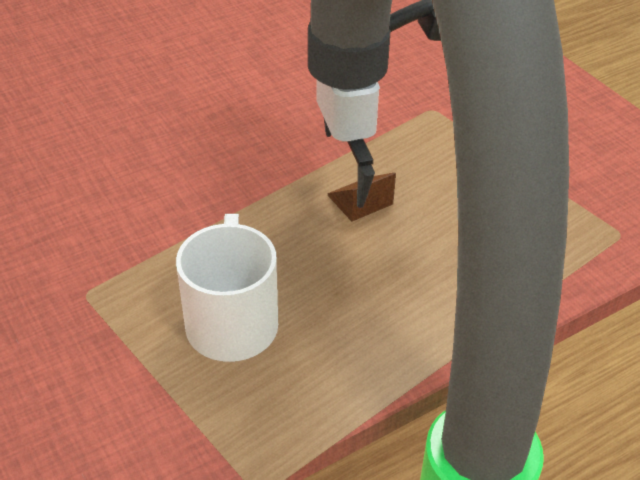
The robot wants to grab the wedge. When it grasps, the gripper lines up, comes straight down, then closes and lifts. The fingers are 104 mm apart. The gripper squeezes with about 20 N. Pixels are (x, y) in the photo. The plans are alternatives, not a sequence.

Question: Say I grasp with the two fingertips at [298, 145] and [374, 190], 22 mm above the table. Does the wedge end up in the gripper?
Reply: No.

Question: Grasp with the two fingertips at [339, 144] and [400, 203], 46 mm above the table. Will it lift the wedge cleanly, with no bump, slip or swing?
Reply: No.

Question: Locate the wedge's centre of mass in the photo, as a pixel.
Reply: [364, 193]
